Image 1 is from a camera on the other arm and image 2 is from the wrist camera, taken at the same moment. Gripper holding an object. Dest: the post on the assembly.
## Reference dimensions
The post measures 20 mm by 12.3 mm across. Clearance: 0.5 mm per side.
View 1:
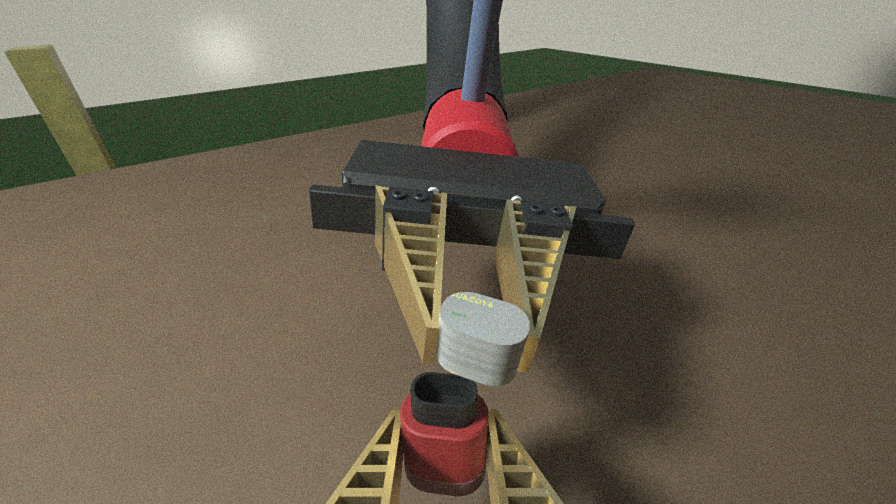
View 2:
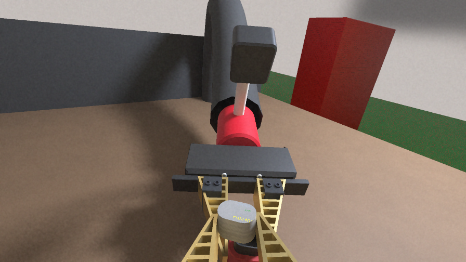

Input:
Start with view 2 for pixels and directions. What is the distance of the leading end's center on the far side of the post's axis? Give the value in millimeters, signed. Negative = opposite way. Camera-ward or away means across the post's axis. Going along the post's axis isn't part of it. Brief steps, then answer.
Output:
View 2: leading end at [236, 231], post at [249, 238]
View 1: leading end at [476, 358], post at [443, 388]
Let g be the gap along the axis, d the offset away from view 2's camera, and s the offset to the right in view 2
s ≈ -8.9 mm
In view 2 it looks 2.1 mm out along the axis: 0.56 g + 0.83 d + 0.04 s = 2.1
In view 1 it looks 8.2 mm out along the axis: 0.67 g - 0.72 d + 0.18 s = 8.2
Solving: g = 10.3 mm, d = -4.0 mm
Answer: -4.0
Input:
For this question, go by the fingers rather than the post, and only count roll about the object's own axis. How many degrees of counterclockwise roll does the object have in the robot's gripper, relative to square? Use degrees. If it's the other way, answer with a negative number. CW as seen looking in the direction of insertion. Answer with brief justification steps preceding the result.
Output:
Across its leading end, its midline runs from [219, 226] to [254, 235]
Square in the fingers, that would run from [218, 231] to [255, 230]
So it's rolled about 19° clockwise
Answer: -19
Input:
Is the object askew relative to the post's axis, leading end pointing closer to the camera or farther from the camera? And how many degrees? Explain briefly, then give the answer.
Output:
Leading end at [236, 231]
10 mm back along its center line: [236, 219]
If it were straight, that would be at [238, 220]
The difference has a component of 1.3 px farther from the camera
At about 1.39 px/mm, that's 1.3 / 1.39 = 0.9 mm
Its rear end leans asin(0.9 / 10) = 5° that way, so its leading end points closer to the camera
Answer: 5° closer
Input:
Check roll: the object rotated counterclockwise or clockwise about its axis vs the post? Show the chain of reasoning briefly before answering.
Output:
Across its leading end, its midline runs from [219, 226] to [254, 235]
Matched to the post, that would run from [218, 229] to [255, 232]
So it's rolled about 12° clockwise
Answer: Clockwise
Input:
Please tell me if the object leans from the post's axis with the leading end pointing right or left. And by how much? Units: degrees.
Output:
6° right
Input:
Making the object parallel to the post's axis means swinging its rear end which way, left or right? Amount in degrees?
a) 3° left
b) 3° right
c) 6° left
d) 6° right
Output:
d
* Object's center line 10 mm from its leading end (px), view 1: [481, 334]
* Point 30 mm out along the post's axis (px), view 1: [442, 307]
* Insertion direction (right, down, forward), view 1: [0.01, 0.87, 0.49]
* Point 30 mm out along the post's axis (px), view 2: [255, 208]
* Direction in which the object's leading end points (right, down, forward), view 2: [0.01, 0.92, 0.40]
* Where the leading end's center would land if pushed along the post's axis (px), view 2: [235, 240]
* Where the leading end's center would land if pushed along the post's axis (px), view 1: [475, 383]
